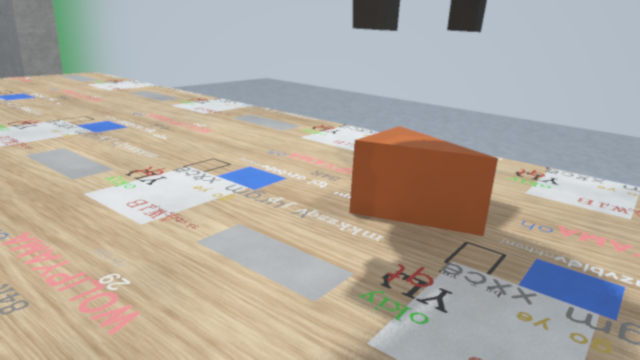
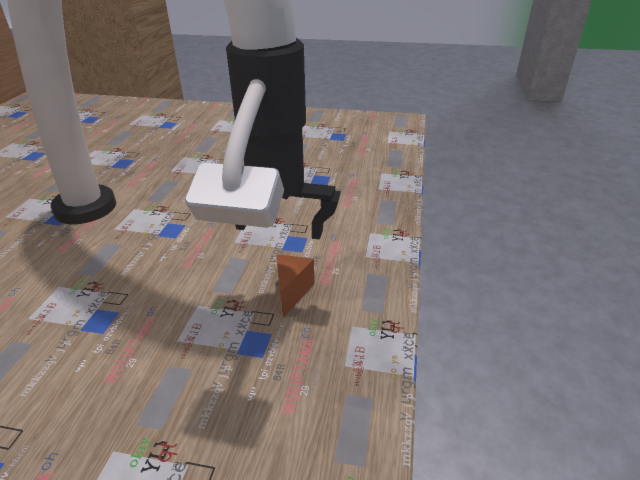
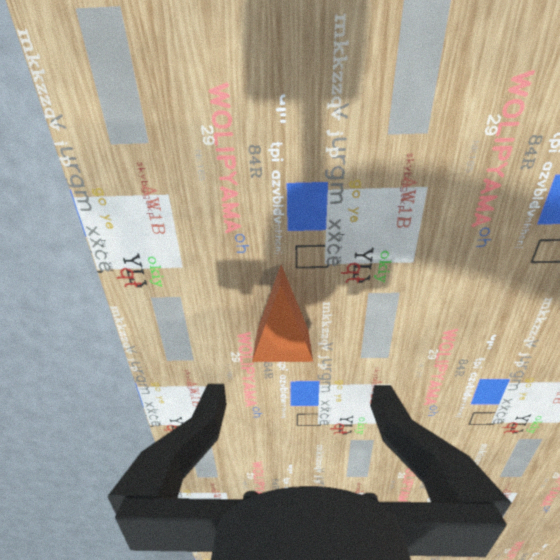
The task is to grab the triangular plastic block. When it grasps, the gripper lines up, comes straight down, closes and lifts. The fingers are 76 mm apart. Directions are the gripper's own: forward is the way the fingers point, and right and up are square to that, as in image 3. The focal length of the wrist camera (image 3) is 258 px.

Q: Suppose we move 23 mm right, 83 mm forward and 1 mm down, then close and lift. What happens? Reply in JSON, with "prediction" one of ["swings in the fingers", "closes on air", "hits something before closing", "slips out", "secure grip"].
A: {"prediction": "hits something before closing"}

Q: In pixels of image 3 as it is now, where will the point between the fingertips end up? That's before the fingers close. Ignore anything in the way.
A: [322, 314]

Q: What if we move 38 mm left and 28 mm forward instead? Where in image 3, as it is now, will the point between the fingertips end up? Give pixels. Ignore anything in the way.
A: [235, 358]

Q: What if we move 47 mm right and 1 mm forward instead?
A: [389, 395]

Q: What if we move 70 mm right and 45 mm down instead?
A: [415, 452]

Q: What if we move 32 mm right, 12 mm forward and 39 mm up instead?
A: [362, 318]

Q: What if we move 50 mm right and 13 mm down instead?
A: [390, 413]

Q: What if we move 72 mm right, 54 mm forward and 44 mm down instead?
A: [386, 381]

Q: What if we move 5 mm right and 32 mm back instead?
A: [313, 459]

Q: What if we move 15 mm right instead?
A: [326, 395]
